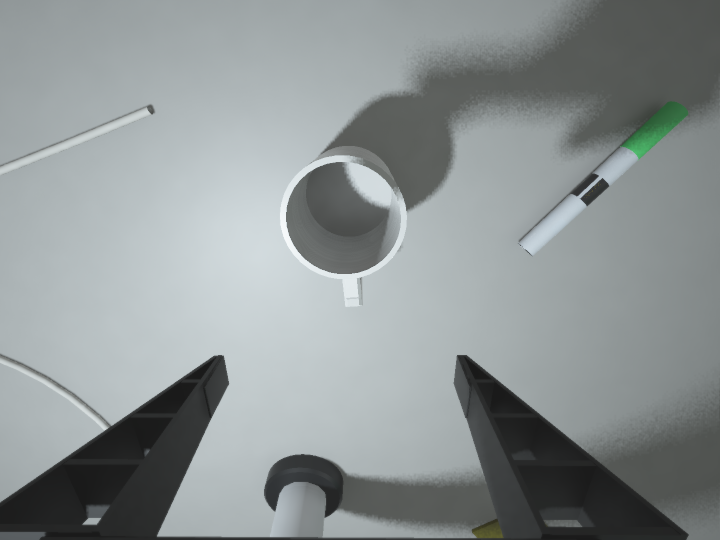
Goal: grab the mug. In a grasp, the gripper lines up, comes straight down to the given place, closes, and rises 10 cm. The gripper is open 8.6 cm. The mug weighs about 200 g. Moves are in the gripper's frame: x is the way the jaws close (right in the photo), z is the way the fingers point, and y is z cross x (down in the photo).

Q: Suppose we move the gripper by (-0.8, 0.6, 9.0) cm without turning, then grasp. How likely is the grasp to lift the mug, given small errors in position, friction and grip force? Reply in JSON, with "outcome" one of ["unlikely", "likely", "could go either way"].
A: {"outcome": "unlikely"}
